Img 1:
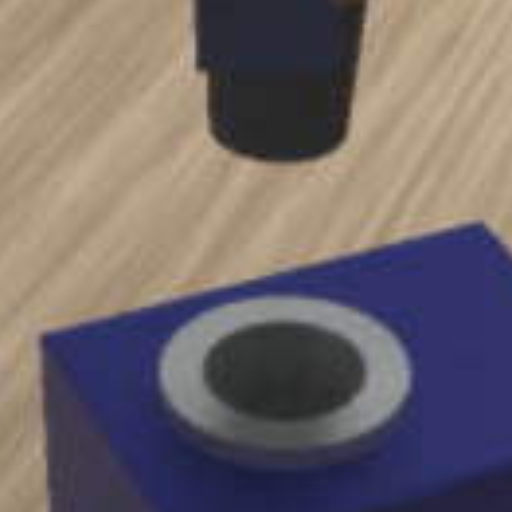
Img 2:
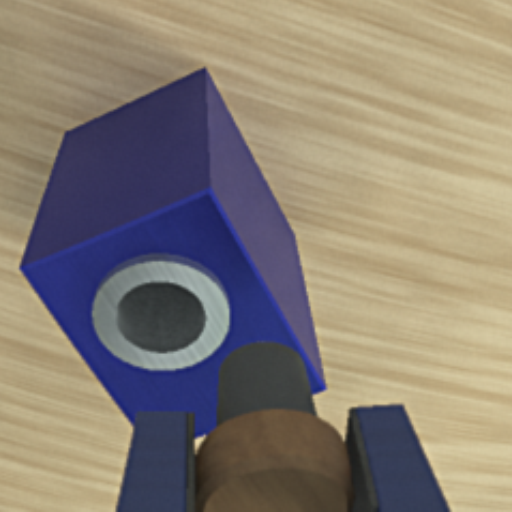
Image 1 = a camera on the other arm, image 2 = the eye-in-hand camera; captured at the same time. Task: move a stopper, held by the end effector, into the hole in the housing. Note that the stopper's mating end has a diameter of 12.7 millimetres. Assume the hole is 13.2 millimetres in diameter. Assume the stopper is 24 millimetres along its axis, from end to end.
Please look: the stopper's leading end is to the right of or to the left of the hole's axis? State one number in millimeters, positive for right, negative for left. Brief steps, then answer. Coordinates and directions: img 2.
Tip at (261, 373), hole at (160, 318)
Gap along the axis ≈ 14.2 mm
Pushed straight in, it lands at (255, 312)
Its miss has a component of 94.6 px right
Scale that way ≈ 6.93 px/mm
Offset = 94.6 / 6.93 = 13.7 mm
Answer: 13.7

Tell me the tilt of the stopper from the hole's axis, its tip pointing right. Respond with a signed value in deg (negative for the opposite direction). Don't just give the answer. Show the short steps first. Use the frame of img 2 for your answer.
Tip at (261, 373)
20 mm back along its center line: (273, 487)
If it were straight, that would be at (273, 482)
The difference has a component of 0.1 px left
At about 8.92 px/mm, that's 0.1 / 8.92 = 0.0 mm
Its rear end leans asin(0.0 / 20) = 0° that way
Answer: 0

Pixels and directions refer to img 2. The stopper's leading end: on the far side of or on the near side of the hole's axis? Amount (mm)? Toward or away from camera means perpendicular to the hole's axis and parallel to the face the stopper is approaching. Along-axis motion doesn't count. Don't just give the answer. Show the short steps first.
Img 2: tip at (261, 373), hole at (160, 318)
Img 1: tip at (278, 126), hole at (284, 369)
Let g be the gap along the axis, d the offset away from img 2's camera, and s the offset to the right in img 2
s ≈ 13.6 mm
In img 2 it looks 6.9 mm out along the axis: 0.59 g + 0.8 d - 0.07 s = 6.9
In img 1 it looks 19.5 mm out along the axis: 0.8 g + 0.01 d + 0.6 s = 19.5
Solving: g = 14.2 mm, d = -0.6 mm
Answer: near side, 0.6 mm

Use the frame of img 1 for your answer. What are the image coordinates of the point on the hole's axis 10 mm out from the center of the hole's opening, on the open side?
(286, 265)

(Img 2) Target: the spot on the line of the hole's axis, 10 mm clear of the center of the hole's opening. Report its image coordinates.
(158, 360)

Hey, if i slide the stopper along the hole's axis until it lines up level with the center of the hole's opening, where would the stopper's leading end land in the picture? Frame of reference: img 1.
(276, 271)
